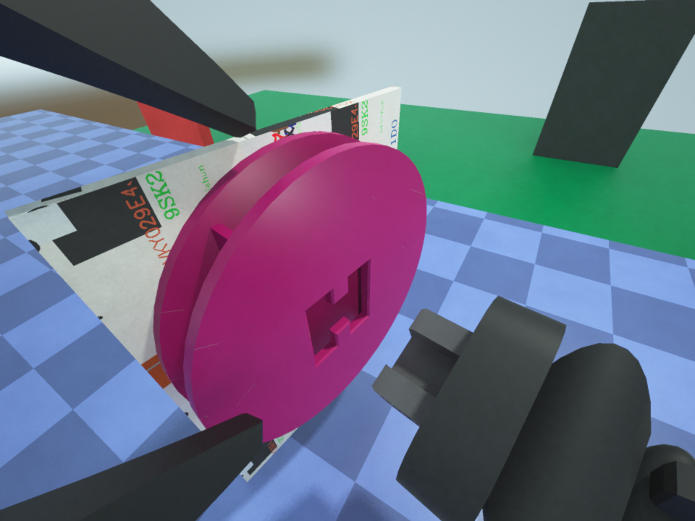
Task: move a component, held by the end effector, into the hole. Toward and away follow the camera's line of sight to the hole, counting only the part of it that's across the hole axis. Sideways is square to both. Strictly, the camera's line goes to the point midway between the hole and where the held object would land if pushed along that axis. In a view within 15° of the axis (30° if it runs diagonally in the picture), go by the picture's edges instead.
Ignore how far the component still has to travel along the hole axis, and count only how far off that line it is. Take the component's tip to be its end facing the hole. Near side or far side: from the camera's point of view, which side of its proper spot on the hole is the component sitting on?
Near side

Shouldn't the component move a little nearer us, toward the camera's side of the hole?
No

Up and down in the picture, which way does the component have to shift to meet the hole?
Up
